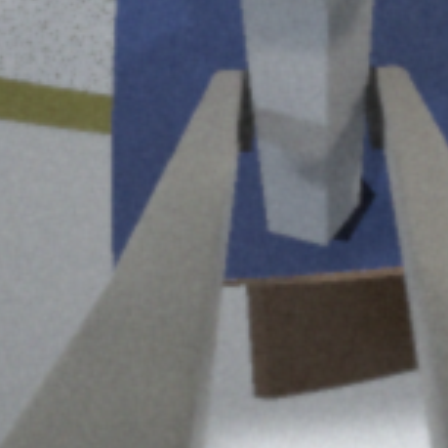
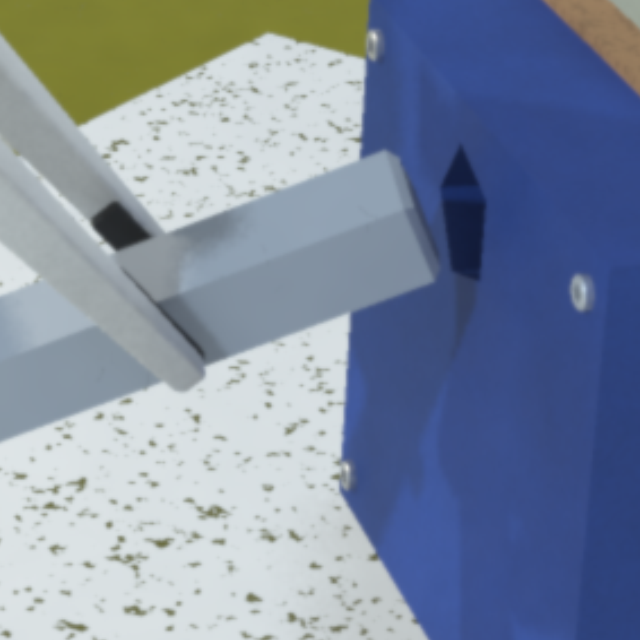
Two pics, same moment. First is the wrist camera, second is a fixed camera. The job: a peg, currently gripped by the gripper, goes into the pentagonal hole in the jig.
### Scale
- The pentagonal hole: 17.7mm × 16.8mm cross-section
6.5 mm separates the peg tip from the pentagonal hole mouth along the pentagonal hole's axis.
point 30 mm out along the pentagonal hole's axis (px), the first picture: (296, 181)
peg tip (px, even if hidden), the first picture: (309, 208)
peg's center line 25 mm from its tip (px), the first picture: (306, 129)
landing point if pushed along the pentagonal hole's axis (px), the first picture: (315, 210)
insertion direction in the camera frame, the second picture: [0.98, -0.05, 0.18]
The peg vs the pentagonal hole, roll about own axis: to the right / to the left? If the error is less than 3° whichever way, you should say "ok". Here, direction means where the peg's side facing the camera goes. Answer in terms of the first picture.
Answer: ok
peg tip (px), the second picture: (421, 214)
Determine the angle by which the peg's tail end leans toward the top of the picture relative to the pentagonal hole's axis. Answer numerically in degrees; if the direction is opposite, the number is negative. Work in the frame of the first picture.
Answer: 25
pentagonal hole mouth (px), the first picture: (329, 199)
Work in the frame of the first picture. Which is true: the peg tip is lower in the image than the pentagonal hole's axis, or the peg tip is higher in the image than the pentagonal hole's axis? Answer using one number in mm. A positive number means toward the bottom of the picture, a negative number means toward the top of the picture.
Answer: 2
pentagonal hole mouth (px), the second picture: (463, 216)
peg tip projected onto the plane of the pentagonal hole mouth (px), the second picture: (472, 211)
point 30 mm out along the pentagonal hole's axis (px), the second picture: (230, 231)
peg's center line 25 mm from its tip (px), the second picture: (232, 285)
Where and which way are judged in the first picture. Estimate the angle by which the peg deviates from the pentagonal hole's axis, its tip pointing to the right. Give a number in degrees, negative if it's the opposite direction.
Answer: -10
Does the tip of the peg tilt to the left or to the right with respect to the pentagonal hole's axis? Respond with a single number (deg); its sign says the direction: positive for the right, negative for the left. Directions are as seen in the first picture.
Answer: -10
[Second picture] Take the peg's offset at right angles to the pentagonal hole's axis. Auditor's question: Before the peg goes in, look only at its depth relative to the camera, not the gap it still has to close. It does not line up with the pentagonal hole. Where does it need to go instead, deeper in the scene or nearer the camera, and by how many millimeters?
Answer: Deeper in the scene, 3 mm
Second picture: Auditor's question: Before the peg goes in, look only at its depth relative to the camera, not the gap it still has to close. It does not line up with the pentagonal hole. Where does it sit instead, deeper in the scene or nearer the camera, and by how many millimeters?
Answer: Nearer the camera, 3 mm
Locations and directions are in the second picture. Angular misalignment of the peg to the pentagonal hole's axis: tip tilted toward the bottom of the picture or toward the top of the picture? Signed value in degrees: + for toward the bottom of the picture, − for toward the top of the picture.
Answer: -17
